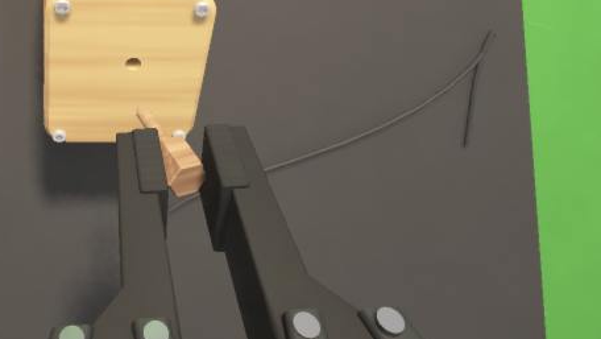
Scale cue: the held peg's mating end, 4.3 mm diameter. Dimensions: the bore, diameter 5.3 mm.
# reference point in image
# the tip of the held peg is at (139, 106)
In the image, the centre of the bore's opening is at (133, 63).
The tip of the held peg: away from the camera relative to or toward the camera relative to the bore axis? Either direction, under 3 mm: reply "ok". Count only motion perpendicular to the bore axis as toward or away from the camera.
ok
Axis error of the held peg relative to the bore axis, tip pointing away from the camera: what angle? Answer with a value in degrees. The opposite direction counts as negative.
2.3
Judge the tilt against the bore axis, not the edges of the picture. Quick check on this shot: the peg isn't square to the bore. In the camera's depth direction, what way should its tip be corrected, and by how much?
Toward the camera, 2.3°
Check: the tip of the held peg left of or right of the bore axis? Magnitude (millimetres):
Left, 0.3 mm
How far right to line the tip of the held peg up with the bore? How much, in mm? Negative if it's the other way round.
0.3
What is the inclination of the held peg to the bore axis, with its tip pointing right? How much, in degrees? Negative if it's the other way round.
-17.8
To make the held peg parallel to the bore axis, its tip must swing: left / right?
Right
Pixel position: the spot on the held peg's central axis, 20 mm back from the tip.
(168, 150)
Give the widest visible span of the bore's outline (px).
16 px
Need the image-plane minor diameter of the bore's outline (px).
12 px
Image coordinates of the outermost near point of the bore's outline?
(132, 57)
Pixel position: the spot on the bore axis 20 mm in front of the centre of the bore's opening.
(140, 106)
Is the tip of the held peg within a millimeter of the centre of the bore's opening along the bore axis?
No
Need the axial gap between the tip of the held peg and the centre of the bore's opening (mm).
20.2 mm
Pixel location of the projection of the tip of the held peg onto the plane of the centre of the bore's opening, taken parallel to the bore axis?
(132, 63)
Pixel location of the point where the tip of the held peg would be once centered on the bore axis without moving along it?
(140, 106)
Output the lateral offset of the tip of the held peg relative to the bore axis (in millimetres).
0.3 mm
